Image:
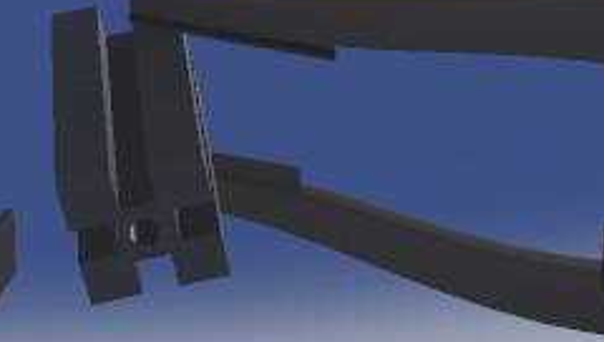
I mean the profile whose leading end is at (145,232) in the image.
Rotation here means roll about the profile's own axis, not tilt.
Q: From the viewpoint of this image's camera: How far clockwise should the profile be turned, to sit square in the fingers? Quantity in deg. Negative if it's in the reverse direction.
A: 21.6

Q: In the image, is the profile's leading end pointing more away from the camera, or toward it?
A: toward
